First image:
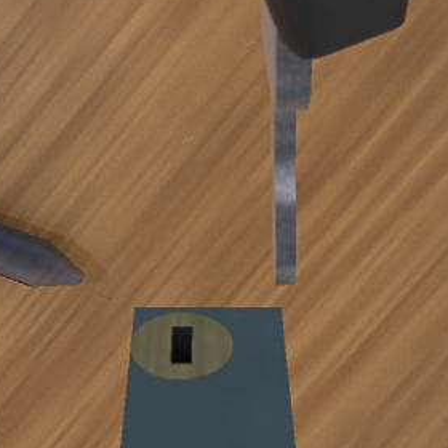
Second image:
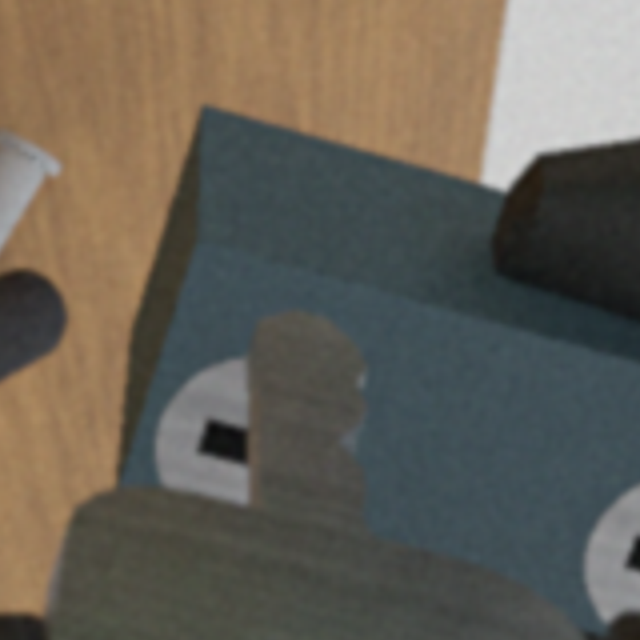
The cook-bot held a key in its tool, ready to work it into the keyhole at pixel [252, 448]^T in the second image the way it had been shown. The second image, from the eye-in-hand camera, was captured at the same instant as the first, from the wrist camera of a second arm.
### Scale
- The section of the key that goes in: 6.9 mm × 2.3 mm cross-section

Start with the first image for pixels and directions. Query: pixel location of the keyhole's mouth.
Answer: (181, 345)

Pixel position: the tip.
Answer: (284, 280)

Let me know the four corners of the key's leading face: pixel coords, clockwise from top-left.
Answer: (273, 275), (293, 274), (294, 284), (275, 285)

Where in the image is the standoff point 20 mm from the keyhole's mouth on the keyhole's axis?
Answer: (179, 208)

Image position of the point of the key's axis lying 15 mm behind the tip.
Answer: (283, 173)

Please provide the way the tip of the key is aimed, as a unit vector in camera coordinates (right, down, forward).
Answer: [0.04, 0.88, 0.47]

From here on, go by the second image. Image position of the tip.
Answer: (304, 330)

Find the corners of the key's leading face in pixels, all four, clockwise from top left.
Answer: (294, 309), (326, 317), (315, 351), (283, 343)

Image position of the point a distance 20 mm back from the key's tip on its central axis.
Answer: (314, 485)

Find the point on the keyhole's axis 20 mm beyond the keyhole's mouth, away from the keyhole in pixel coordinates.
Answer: (255, 594)

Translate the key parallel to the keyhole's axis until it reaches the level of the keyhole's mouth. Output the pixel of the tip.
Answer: (300, 275)

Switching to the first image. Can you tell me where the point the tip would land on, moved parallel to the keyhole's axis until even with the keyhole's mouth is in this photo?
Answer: (281, 342)

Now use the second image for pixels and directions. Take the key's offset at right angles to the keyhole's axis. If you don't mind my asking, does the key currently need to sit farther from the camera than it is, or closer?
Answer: farther

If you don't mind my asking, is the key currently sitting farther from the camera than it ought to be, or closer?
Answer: closer

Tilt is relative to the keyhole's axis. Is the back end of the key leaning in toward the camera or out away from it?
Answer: away

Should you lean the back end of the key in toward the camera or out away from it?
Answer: toward

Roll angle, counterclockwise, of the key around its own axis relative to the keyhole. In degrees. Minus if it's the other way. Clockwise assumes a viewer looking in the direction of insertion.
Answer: 1

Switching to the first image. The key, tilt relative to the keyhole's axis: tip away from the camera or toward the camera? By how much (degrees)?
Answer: away, 1 deg
